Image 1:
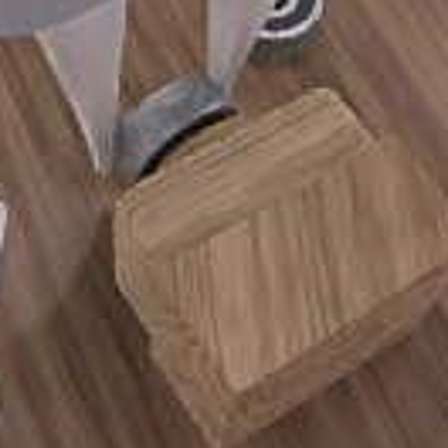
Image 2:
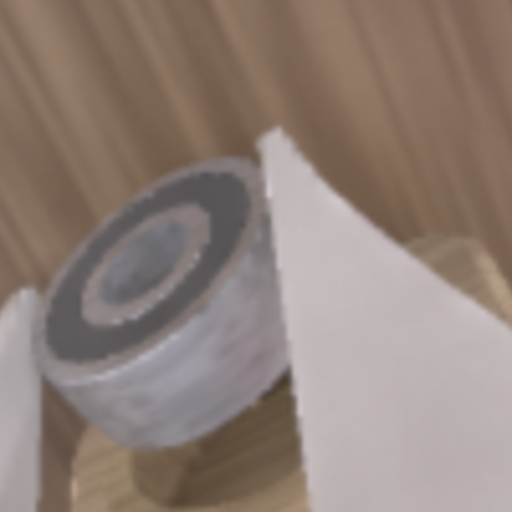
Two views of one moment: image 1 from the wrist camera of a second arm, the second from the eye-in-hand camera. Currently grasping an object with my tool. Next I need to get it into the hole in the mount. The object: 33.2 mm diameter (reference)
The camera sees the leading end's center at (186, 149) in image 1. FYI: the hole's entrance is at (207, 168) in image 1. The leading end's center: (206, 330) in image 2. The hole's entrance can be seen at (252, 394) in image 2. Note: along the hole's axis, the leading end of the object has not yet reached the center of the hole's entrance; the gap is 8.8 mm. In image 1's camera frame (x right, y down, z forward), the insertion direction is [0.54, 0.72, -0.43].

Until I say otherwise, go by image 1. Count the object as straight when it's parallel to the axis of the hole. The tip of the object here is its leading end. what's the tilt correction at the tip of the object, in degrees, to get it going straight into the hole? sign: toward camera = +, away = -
+7°
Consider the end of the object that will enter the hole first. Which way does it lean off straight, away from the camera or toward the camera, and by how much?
Away from the camera, 7°
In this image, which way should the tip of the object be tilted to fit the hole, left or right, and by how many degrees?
Left, 2 degrees
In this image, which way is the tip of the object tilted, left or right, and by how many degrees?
Right, 2 degrees
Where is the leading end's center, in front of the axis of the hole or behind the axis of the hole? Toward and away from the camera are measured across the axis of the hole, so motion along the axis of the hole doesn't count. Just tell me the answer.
Behind
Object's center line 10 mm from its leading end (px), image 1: (163, 120)
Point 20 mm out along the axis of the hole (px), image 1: (166, 110)
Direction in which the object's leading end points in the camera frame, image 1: [0.59, 0.74, -0.32]
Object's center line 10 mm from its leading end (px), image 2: (153, 273)
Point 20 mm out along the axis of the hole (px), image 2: (158, 266)
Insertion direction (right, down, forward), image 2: [0.55, 0.75, 0.37]
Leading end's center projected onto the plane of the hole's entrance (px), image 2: (245, 384)
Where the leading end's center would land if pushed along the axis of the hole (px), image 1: (204, 175)
